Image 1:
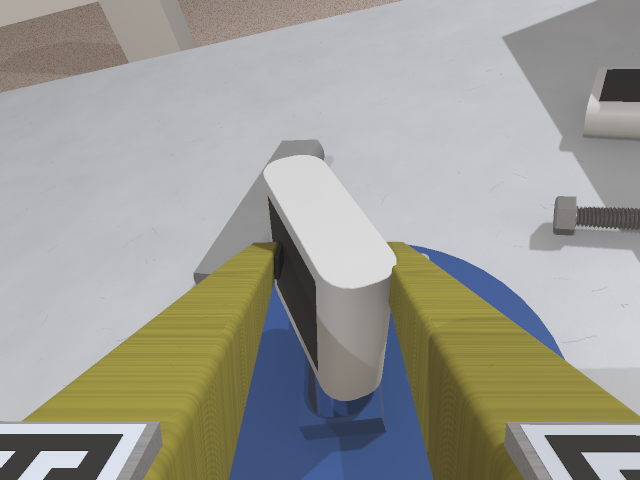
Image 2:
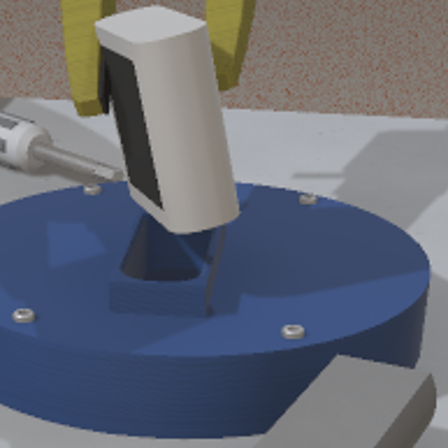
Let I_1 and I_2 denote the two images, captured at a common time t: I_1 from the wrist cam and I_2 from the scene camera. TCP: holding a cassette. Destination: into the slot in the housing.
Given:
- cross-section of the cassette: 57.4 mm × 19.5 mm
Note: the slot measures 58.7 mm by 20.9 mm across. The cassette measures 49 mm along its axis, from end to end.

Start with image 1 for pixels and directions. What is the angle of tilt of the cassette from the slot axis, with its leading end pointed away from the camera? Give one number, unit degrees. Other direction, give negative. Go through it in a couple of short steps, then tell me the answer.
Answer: Leading end at (323, 325)
30 mm back along its center line: (323, 261)
If it were straight, that would be at (301, 262)
The difference has a component of 4.8 px towards the camera
At about 2.28 px/mm, that's 4.8 / 2.28 = 2.1 mm
Its back end leans asin(2.1 / 30) = 4° that way, so its leading end points away from the camera
Final answer: 4
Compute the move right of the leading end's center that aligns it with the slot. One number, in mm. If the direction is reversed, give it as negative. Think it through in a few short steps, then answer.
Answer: Leading end at (323, 325), slot at (337, 336)
Gap along the axis ≈ 10.2 mm
Pushed straight in, it lands at (330, 343)
Its miss has a component of 8.8 px left
Scale that way ≈ 2.87 px/mm
Offset = 8.8 / 2.87 = 3.1 mm
Final answer: 3.1
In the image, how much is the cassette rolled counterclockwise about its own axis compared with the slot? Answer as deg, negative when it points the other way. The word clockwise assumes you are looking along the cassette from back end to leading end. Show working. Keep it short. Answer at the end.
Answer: Across its leading end, its midline runs from (296, 334) to (350, 316)
Matched to the slot, that would run from (294, 325) to (353, 325)
So it's rolled about 23° counterclockwise
Final answer: 23
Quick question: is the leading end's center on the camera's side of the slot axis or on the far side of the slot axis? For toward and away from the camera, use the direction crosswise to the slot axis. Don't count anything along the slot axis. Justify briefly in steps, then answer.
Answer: Image 1: leading end at (323, 325), slot at (337, 336)
Image 2: leading end at (182, 204), slot at (171, 242)
Let g be the gap along the axis, d the offset away from image 1's camera, and s the offset to the right in image 1
s ≈ -3.1 mm
In image 1 it looks 5.1 mm out along the axis: 0.63 g + 0.78 d + 0.01 s = 5.1
In image 2 it looks 10.3 mm out along the axis: 0.94 g - 0.33 d - 0.05 s = 10.3
Solving: g = 10.2 mm, d = -1.7 mm
Final answer: camera's side
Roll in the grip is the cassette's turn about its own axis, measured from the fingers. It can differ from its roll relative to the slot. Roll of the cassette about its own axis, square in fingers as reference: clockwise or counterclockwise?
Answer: counterclockwise
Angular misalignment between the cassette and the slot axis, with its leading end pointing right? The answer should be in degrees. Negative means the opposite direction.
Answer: -12
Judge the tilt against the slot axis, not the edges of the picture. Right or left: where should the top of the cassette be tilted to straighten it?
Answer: left
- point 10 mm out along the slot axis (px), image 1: (331, 318)
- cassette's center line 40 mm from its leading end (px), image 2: (154, 57)
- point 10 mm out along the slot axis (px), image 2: (172, 207)
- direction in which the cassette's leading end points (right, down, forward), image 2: [0.22, 0.85, 0.48]
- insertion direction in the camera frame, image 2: [0.00, 0.84, 0.54]
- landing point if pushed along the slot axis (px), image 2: (181, 239)
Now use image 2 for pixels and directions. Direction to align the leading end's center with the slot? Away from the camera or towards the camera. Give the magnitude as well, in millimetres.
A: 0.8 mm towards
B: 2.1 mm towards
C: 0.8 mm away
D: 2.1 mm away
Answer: B
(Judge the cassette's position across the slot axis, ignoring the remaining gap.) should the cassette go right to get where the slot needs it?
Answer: no
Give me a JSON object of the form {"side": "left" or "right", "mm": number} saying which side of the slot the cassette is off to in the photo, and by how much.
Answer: {"side": "right", "mm": 2.8}
